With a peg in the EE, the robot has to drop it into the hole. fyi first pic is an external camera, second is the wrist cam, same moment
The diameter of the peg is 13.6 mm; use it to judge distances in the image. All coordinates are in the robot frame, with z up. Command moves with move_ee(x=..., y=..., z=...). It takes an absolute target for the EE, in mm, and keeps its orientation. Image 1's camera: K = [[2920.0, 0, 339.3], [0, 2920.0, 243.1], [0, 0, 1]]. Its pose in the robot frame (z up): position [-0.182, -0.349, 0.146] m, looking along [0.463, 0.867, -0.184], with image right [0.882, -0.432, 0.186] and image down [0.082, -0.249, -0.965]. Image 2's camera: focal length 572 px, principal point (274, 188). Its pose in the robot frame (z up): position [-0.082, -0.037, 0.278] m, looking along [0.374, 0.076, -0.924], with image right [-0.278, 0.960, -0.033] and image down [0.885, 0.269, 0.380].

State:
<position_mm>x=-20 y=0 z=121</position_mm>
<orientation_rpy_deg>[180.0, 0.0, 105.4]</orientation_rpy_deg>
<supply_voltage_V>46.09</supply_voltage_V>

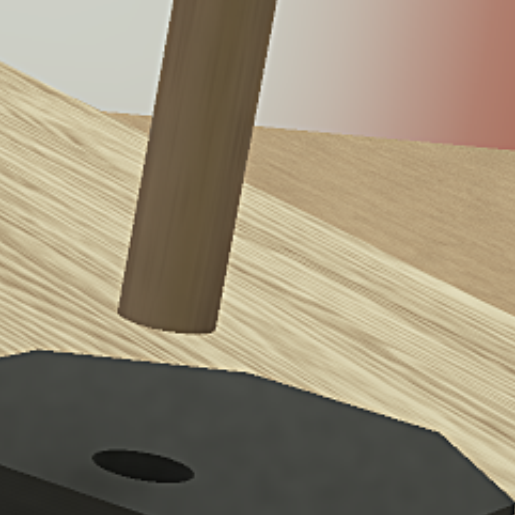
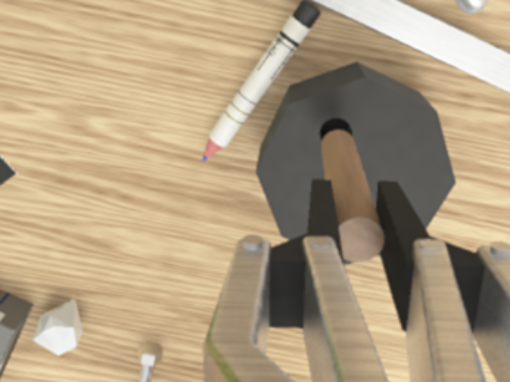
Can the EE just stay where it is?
move_ee(x=-20, y=0, z=121)
